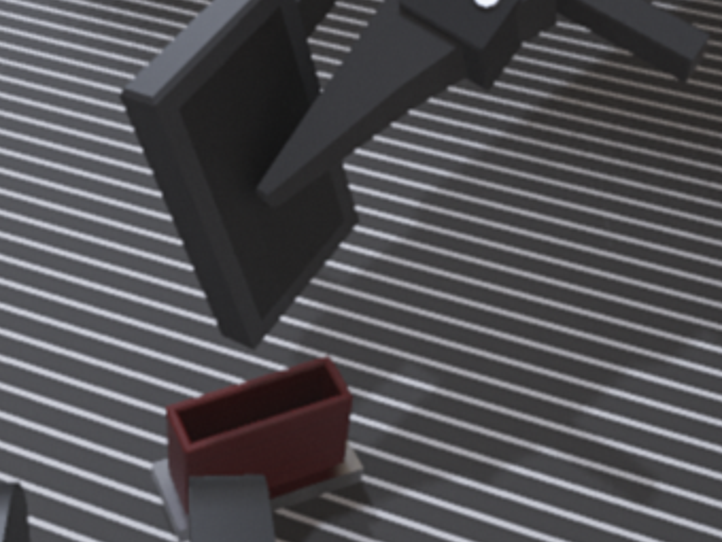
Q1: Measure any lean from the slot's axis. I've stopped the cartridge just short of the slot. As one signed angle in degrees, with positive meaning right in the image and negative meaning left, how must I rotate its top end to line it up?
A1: 16.0°
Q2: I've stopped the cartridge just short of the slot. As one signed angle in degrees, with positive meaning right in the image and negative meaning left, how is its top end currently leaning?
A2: -16.0°
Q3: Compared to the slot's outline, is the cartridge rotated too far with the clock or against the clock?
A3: against
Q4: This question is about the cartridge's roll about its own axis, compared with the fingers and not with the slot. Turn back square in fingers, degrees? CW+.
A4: +3.1°
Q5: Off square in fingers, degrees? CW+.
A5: -3.1°
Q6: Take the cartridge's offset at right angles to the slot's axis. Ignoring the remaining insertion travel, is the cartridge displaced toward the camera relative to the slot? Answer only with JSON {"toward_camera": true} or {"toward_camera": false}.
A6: {"toward_camera": true}
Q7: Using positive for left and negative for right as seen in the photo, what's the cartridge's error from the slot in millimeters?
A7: -5.7 mm
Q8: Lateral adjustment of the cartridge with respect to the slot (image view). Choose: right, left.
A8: Left
